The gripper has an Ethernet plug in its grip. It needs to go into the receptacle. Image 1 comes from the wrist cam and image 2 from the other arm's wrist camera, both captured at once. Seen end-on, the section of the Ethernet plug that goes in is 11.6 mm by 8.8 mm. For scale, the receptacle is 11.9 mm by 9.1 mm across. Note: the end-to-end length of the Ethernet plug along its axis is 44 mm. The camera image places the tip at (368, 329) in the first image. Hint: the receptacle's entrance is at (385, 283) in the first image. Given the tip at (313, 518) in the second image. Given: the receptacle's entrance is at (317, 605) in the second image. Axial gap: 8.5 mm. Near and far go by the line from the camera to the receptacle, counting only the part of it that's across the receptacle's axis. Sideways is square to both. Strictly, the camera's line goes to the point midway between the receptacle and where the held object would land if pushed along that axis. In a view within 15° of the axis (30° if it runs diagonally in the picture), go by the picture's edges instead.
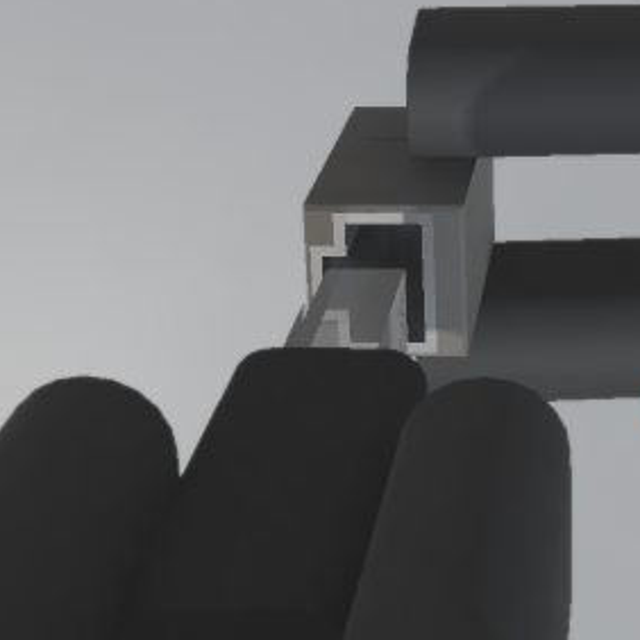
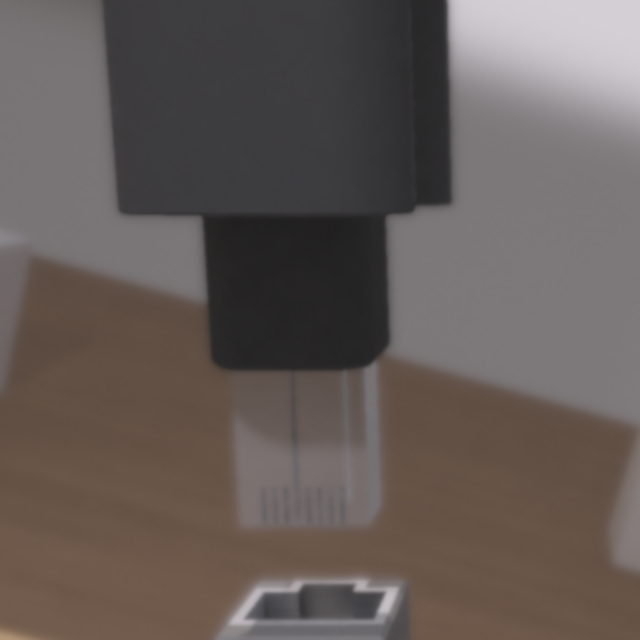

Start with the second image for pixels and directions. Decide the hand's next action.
It's lined up and straight, so push it straight in.
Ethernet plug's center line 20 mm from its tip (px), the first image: (320, 463)
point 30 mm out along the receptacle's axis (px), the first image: (315, 475)
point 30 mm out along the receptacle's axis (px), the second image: (302, 286)
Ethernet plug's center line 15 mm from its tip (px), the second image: (305, 358)
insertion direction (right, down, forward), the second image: [0.00, 0.98, 0.18]
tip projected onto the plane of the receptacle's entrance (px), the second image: (317, 605)
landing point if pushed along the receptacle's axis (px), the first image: (385, 283)
